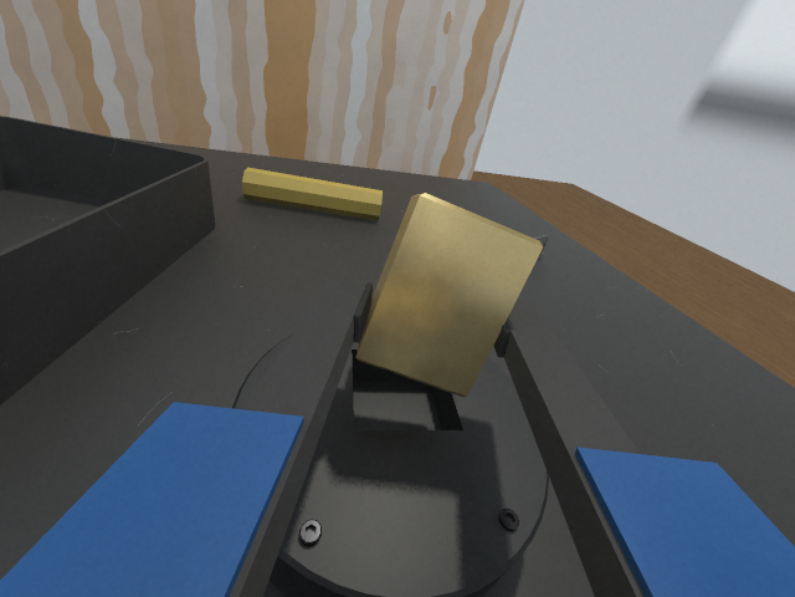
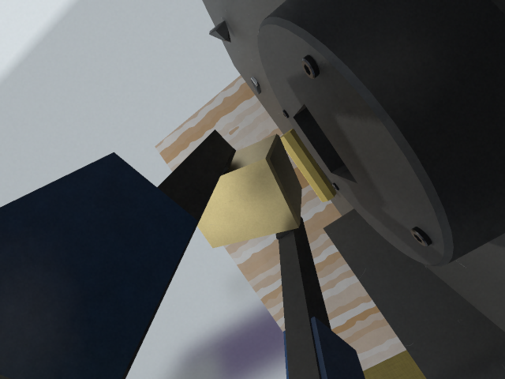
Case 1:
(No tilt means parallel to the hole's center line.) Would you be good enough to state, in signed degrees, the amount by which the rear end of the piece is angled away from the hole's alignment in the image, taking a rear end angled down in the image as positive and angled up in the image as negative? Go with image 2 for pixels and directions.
-16°
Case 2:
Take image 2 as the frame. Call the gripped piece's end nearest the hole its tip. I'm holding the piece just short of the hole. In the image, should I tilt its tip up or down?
Up
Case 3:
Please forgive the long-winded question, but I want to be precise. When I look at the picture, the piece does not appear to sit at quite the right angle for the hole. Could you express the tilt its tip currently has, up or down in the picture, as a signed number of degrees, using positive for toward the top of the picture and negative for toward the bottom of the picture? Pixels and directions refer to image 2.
-16°
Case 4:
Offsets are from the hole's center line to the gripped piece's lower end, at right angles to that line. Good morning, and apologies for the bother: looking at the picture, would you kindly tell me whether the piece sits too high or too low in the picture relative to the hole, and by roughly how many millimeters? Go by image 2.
Too low, by 4 mm
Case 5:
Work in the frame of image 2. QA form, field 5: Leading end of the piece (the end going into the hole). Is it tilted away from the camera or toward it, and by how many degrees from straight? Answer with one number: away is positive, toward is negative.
-14°
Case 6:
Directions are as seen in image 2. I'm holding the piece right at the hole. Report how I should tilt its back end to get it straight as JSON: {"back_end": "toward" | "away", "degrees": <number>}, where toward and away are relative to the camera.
{"back_end": "toward", "degrees": 14}
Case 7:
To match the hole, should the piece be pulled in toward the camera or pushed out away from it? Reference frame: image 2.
Pushed out
